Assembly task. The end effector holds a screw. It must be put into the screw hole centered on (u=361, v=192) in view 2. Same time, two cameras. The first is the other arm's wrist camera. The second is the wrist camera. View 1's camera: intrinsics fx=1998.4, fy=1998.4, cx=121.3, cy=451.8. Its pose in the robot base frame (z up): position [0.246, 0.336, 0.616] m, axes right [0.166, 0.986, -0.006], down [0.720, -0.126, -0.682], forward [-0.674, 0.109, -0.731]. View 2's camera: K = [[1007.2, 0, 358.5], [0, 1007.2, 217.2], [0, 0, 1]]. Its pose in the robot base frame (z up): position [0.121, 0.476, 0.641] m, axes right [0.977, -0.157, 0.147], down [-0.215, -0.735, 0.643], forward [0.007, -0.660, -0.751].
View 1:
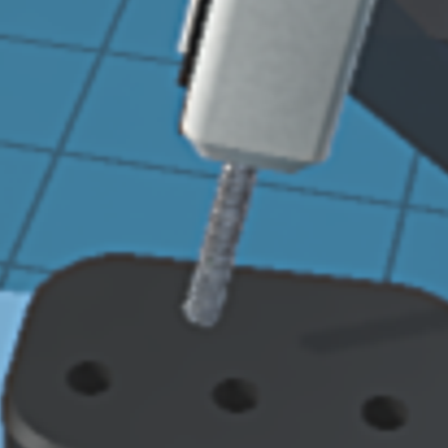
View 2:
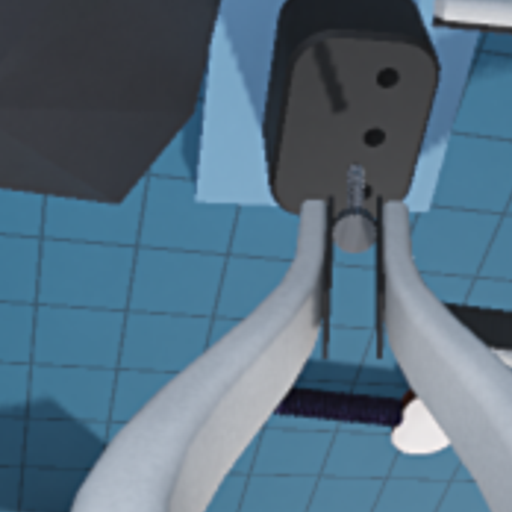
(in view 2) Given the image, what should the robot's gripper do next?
Tilt the screw's rear end 6 degrees right and 13 degrees farther from the camera, pivoting on its leading end. Shift the screw 10 mm farther from the camera. Then guide it straight in.
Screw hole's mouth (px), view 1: (89, 378)
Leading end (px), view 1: (201, 316)
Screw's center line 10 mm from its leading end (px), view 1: (227, 217)
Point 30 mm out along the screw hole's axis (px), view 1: (82, 97)
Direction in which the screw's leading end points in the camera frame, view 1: [-0.20, 0.77, 0.61]
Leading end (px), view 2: (355, 170)
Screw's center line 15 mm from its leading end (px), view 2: (355, 210)
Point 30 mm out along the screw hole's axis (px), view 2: (388, 303)
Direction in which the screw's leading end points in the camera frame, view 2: [0.01, -0.48, 0.88]
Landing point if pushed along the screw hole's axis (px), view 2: (351, 152)
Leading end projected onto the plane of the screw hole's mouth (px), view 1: (199, 361)
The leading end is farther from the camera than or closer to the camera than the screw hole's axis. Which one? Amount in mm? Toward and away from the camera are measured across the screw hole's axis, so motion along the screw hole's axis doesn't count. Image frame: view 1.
2 mm farther
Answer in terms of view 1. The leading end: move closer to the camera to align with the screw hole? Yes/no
Yes
